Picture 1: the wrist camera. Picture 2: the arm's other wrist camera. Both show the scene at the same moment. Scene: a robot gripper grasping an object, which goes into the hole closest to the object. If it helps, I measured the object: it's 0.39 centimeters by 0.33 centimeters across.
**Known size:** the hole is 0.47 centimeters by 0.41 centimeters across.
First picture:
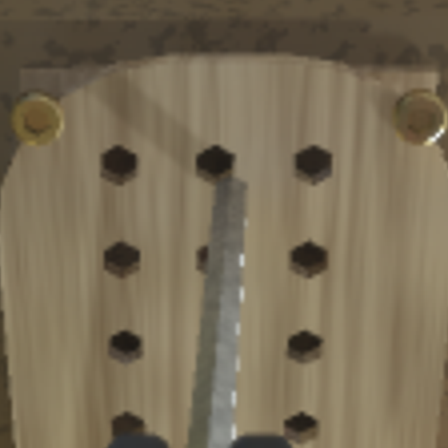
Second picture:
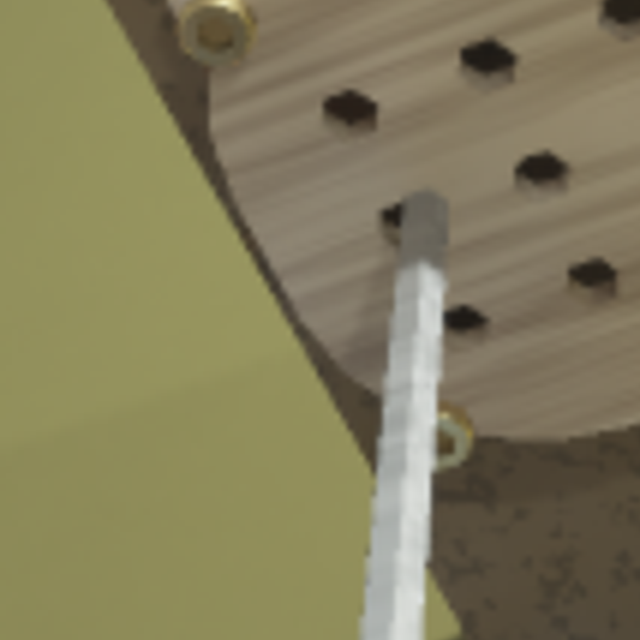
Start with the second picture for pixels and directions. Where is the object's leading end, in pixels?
(426, 207)
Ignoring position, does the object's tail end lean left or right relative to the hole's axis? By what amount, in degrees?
0°
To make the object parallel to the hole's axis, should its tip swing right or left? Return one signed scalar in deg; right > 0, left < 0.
0
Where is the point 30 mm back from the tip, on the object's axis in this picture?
(401, 505)
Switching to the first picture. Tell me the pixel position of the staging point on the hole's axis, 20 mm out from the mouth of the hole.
(215, 248)
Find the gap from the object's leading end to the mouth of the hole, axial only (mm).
1.3 mm
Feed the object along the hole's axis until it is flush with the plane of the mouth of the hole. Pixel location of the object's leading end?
(231, 186)
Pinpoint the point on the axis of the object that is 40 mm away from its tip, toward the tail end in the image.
(215, 375)
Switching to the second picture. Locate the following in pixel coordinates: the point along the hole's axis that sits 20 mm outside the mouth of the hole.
(392, 399)
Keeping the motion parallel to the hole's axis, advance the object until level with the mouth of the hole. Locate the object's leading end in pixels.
(426, 197)
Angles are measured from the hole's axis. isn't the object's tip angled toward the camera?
yes
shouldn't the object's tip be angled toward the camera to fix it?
no
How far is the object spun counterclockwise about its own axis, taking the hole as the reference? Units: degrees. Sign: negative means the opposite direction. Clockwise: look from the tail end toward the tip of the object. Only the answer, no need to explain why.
0
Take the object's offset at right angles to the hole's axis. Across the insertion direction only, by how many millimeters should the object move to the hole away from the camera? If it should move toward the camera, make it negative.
+2.6 mm
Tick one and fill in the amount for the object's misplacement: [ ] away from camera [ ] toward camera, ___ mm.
Toward camera, 2.6 mm
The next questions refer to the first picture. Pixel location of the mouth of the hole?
(215, 165)
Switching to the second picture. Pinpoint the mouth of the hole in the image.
(406, 225)
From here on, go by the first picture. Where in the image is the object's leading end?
(231, 191)
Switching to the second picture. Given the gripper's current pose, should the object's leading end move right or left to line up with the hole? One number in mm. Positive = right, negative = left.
-1.3
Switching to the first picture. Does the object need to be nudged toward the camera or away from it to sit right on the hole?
Toward it
